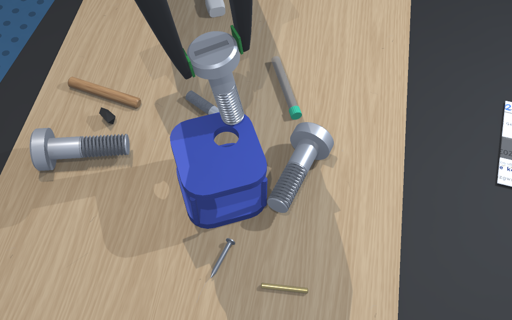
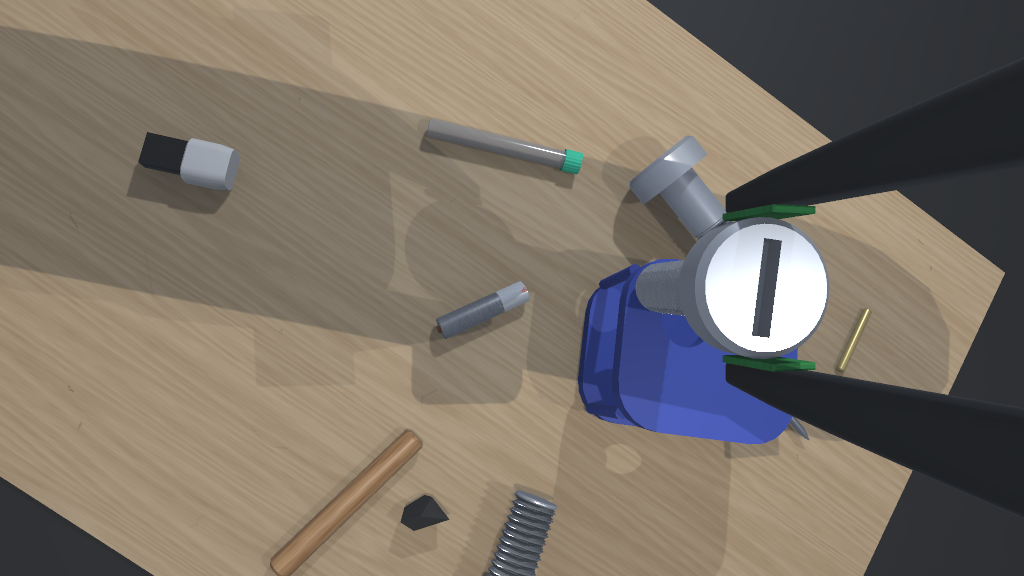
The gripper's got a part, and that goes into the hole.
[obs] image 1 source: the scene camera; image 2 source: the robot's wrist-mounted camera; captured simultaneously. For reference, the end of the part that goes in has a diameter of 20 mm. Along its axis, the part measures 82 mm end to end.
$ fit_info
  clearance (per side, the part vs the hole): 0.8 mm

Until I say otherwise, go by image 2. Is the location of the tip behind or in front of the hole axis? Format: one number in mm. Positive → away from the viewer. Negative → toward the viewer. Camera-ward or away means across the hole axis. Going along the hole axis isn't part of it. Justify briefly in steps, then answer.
Image 2: tip at x=658, y=288, hole at x=686, y=320
Image 1: tip at x=233, y=116, hole at x=226, y=136
Let g be the gap along the axis, d the offset away from image 2's camera, and s the offset downward in image 2
s ≈ -15.7 mm
In image 2 it looks -7.7 mm out along the axis: 0.45 g + 0.89 d + 0.06 s = -7.7
In image 1 it looks 16.6 mm out along the axis: 0.59 g - 0.66 d - 0.46 s = 16.6
Solving: g = 4.7 mm, d = -10.0 mm
Answer: -10.0
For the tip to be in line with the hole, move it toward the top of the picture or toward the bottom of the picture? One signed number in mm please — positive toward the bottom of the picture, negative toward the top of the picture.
15.7
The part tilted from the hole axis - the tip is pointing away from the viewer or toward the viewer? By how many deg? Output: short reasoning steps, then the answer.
If it were straight, the part would be seen about 25° from end-on
It's seen about 20° from end-on
Its rear end leans 25 - 20 = 5° toward the viewer, so its tip points away from the viewer
Answer: 5° away
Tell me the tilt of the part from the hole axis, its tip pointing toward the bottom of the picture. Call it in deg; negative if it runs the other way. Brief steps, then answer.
Tip at x=658, y=288
50 mm back along its center line: x=713, y=288
If it were straight, that would be at x=723, y=265
The difference has a component of 19.5 px toward the bottom of the picture
At about 3.16 px/mm, that's 19.5 / 3.16 = 6.2 mm
Its rear end leans asin(6.2 / 50) = 7° that way, so its tip points toward the top of the picture
Answer: -7
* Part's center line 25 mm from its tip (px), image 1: x=227, y=97
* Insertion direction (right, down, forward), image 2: [-0.18, 0.15, 0.97]
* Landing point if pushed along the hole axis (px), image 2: x=653, y=289
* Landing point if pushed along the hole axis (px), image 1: x=233, y=119
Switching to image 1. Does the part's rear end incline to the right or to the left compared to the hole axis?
Left
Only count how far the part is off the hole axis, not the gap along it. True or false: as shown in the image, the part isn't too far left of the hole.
True
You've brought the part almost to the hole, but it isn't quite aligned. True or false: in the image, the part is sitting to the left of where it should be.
False
